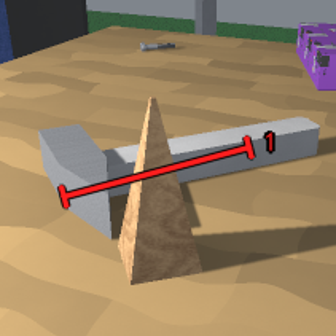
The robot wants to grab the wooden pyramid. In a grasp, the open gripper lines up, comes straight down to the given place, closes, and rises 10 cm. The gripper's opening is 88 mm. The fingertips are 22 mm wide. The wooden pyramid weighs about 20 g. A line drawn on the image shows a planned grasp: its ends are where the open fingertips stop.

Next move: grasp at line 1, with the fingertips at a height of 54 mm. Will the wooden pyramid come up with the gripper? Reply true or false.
false
